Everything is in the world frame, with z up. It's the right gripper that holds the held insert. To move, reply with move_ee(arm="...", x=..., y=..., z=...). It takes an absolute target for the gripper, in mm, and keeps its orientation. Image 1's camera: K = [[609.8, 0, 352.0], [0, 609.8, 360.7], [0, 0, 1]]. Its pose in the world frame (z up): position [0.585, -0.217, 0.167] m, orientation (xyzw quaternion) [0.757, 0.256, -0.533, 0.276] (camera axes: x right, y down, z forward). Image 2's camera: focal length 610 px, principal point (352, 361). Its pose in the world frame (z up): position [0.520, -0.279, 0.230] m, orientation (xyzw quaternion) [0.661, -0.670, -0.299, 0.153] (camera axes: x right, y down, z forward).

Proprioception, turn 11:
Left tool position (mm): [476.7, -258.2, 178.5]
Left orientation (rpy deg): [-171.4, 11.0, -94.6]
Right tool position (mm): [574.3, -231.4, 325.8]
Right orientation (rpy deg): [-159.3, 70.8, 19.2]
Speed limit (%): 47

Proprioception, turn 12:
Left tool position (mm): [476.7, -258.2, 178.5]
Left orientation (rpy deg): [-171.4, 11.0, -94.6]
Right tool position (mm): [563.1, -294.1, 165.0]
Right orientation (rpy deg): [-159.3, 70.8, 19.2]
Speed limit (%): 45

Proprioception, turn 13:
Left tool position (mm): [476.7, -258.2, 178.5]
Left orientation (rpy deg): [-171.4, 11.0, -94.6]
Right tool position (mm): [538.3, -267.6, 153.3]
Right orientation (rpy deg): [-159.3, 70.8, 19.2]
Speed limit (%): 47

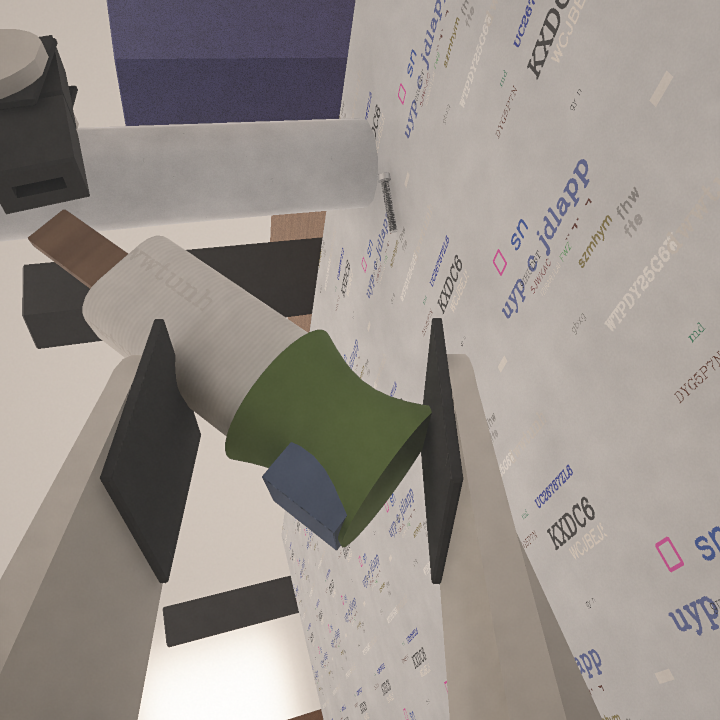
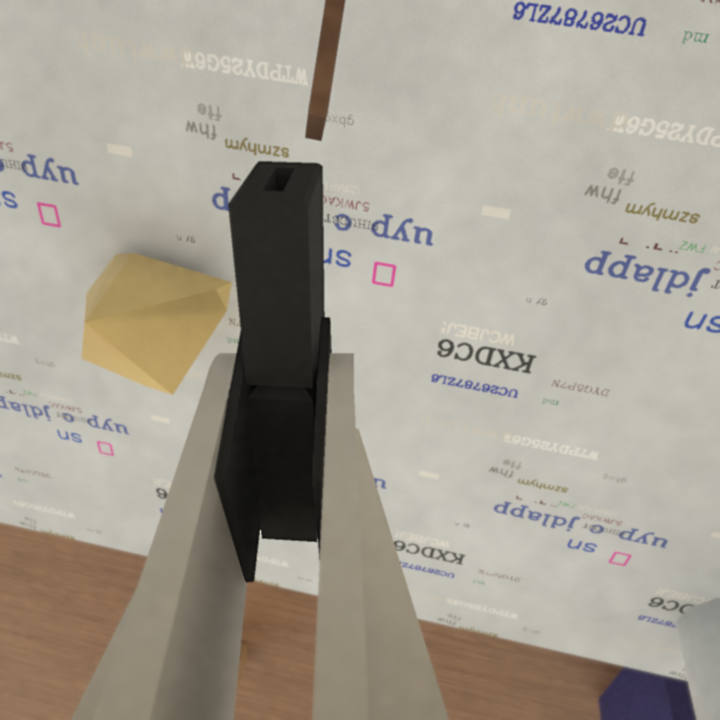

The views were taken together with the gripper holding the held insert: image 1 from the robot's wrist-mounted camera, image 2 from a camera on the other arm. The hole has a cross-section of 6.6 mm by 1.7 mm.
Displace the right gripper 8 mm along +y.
move_ee(arm="right", x=538.3, y=-259.6, z=153.3)
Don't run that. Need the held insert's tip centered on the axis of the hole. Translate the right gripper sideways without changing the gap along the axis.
move_ee(arm="right", x=538.6, y=-264.3, z=153.3)
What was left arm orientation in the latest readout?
[-171.4, 11.0, -94.6]
